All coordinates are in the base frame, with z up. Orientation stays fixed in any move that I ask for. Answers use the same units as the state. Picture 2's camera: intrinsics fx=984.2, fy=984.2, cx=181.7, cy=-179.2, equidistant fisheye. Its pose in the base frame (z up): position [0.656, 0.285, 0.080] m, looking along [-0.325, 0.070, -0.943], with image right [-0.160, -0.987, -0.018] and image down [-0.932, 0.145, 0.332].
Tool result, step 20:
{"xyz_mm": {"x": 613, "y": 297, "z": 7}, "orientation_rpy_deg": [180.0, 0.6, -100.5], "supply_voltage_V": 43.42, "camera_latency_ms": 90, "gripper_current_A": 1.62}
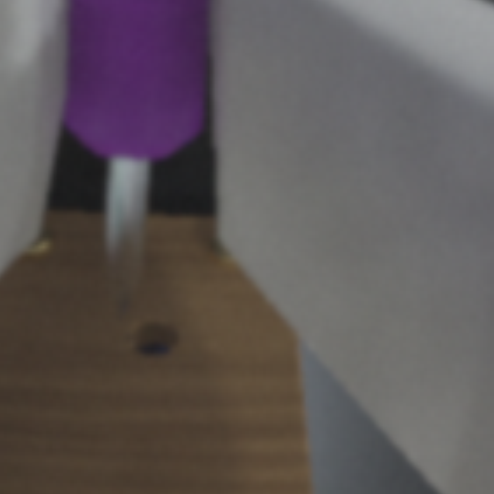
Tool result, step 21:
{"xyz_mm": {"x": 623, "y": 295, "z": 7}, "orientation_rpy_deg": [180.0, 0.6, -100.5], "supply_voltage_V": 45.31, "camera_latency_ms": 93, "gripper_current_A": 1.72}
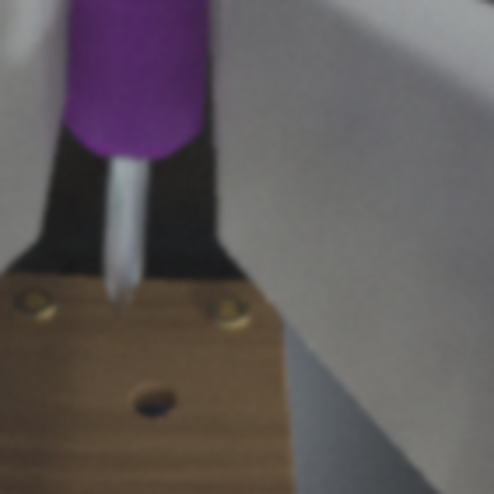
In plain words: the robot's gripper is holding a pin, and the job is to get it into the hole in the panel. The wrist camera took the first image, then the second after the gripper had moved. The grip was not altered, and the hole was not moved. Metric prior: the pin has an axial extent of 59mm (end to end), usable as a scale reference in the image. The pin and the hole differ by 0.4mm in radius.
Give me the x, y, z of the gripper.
{"x": 623, "y": 295, "z": 7}
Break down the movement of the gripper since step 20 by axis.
{"x": 10, "y": -2, "z": 0}
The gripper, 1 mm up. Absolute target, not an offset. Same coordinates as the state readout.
{"x": 623, "y": 295, "z": 8}
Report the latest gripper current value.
1.72 A
